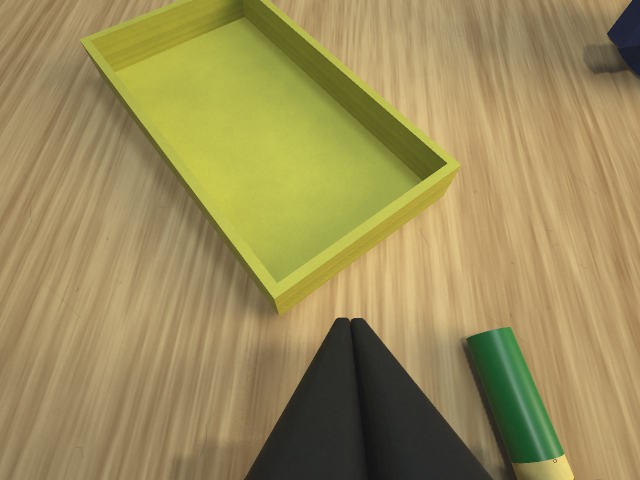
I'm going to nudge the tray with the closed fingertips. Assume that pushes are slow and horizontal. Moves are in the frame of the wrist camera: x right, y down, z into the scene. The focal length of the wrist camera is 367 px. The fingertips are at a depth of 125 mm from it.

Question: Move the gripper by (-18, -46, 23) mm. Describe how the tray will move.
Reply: It slides along with almost no turn.

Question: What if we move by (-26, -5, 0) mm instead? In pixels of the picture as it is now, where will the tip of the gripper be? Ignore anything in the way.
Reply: (272, 315)

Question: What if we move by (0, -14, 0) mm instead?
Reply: (348, 288)

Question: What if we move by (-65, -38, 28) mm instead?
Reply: (187, 223)
